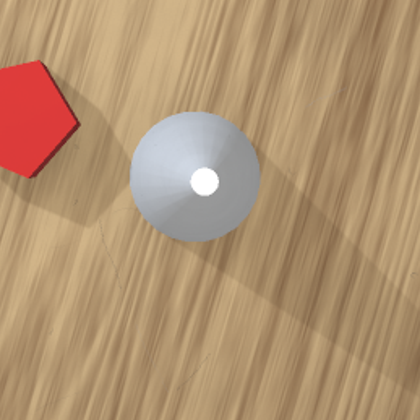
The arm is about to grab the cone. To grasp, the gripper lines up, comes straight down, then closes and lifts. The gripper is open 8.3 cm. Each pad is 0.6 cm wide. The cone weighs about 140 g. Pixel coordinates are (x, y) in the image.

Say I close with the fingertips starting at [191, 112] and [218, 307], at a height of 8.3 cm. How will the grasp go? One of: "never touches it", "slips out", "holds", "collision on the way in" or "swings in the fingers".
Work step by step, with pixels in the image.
Way in: clear.
The fingers overlap it by 2.3 cm from their tips.
Width at the pads: 2.2 cm
Once gripped, the pads press on it about 15° from head-on.
Weight: about 140 g
Center of mass: [197, 177], 0.1 cm horizontally from the middle of where it's gripped
The pads can hold that.
Answer: holds
